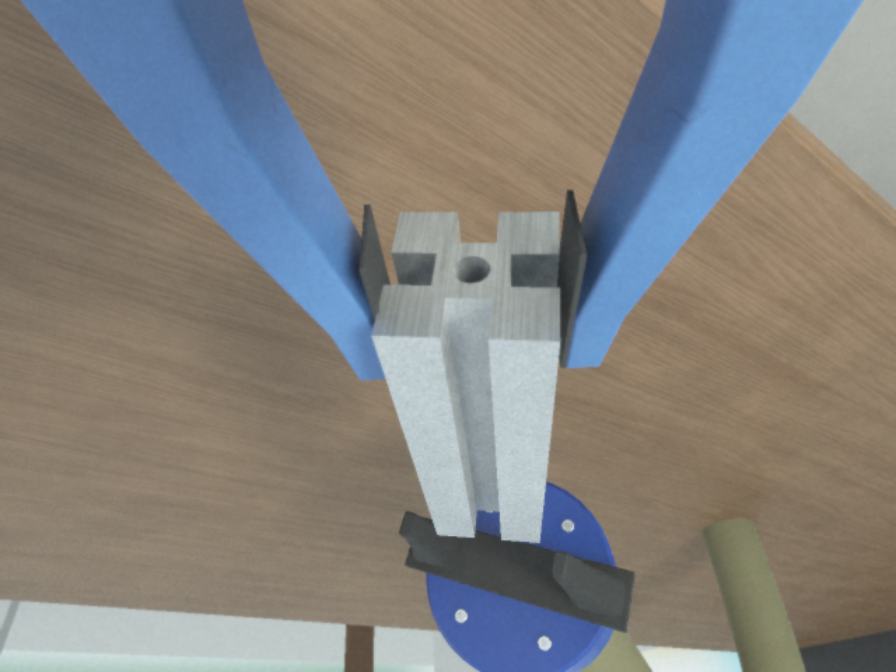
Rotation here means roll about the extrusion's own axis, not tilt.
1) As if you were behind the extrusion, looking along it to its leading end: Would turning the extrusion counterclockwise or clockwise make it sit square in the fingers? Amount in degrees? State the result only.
Counterclockwise, 7.3°

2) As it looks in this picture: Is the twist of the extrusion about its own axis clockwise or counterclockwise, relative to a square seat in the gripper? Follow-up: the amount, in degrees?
Clockwise, 7.3°
